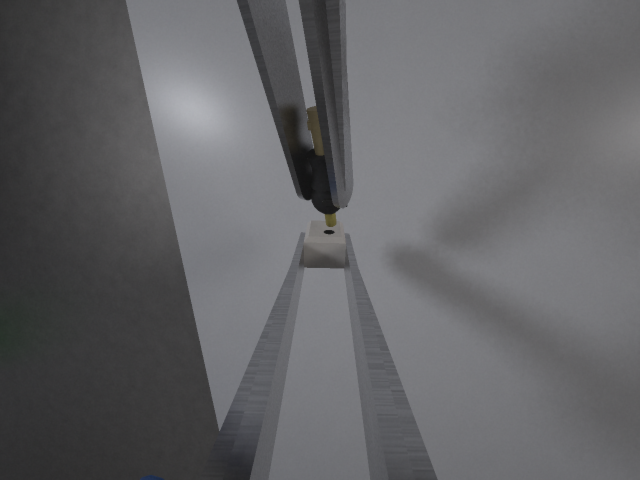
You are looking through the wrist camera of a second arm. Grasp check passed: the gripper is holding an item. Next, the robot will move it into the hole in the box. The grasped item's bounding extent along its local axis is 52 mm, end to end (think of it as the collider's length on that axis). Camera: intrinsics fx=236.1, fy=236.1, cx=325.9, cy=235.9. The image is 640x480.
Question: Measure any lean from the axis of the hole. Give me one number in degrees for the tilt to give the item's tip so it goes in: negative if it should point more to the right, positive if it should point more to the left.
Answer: +7°

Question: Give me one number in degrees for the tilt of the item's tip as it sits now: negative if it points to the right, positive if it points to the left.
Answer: -7°

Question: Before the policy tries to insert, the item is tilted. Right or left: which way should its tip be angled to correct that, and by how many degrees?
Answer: Left, 7 degrees

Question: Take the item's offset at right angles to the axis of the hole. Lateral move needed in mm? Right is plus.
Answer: -0.9 mm

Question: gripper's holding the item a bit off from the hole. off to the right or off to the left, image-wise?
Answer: to the right

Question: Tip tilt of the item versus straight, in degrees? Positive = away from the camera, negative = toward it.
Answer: +16°

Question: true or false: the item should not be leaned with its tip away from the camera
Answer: true

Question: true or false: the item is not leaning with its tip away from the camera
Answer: false
